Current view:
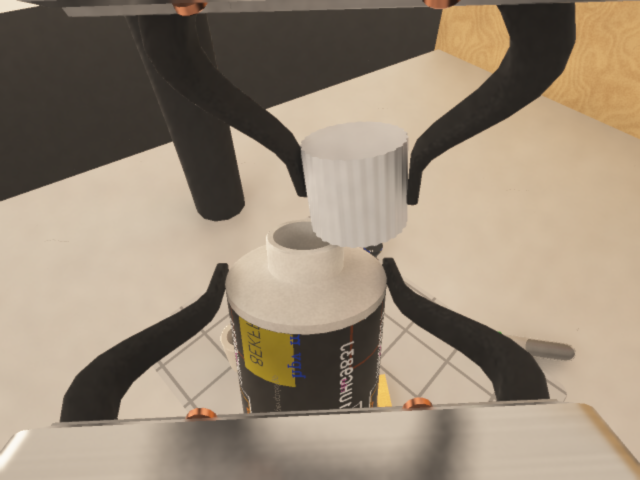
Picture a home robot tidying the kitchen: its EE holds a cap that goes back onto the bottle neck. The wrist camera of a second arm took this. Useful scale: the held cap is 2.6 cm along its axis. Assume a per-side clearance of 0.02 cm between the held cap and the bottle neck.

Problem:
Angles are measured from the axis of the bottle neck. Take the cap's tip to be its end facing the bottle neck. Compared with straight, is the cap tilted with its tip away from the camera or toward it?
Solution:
It's tilted with its tip away from the camera.
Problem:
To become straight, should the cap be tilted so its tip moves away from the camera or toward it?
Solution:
It should be tilted so its tip moves toward the camera.
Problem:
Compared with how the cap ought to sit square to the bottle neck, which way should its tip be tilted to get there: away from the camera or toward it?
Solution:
Toward it
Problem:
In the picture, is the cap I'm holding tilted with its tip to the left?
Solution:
No
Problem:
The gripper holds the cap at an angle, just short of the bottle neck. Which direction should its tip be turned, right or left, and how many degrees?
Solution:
Left, 6 degrees
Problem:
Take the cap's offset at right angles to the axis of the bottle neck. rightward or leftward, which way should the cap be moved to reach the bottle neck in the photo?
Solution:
leftward
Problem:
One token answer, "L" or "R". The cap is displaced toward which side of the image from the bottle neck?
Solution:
R
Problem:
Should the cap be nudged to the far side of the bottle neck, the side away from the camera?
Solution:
No
